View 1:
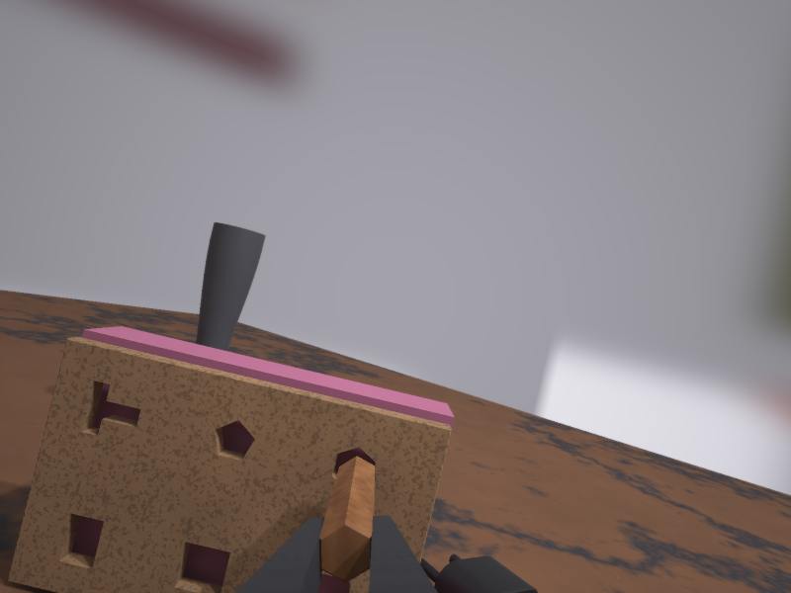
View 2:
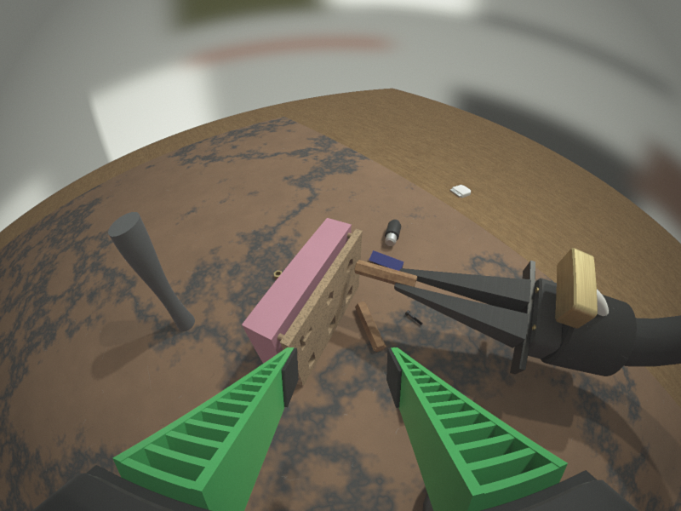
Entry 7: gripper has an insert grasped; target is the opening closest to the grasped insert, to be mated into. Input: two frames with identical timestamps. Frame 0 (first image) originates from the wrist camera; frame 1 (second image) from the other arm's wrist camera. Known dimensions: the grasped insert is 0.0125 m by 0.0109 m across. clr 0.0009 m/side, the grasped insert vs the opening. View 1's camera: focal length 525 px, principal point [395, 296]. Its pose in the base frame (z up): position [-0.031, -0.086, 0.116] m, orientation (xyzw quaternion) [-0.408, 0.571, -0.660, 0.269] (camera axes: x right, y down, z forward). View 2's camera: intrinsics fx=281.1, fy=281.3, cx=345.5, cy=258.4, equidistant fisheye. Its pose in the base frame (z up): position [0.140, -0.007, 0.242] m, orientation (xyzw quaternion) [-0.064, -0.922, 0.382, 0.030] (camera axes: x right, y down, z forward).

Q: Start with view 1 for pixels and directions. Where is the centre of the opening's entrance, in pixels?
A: [354, 469]
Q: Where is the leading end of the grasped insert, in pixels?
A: [357, 476]
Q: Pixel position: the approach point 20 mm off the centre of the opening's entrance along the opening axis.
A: [348, 491]
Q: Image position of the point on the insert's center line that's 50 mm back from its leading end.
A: [346, 545]
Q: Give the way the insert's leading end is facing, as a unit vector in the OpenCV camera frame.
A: [-0.03, 0.05, 1.00]
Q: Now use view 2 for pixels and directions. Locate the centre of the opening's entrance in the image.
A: [349, 265]
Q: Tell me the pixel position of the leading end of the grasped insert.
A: [356, 266]
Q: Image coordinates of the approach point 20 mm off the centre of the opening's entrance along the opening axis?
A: [371, 272]
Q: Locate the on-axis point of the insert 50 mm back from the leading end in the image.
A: [411, 281]
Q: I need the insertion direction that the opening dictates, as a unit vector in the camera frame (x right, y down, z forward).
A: [-0.91, -0.29, 0.29]
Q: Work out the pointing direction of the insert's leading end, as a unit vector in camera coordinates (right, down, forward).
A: [-0.92, -0.26, 0.30]
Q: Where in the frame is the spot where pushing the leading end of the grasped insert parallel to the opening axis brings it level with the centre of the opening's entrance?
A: [350, 264]
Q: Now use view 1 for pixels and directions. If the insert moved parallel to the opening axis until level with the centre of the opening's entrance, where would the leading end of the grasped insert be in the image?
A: [358, 470]
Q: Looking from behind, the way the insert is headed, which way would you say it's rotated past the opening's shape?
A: Counterclockwise.
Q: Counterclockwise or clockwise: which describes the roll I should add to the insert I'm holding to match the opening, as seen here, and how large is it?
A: Clockwise, 15°.
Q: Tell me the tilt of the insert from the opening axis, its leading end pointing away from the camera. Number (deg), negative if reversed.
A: +2
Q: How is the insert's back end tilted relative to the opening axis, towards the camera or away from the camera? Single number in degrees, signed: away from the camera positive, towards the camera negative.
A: -2
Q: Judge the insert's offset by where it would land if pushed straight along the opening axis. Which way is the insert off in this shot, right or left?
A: It's off to the right.
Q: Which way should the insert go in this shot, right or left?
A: It should go left.
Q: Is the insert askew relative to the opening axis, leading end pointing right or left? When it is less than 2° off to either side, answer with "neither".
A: neither
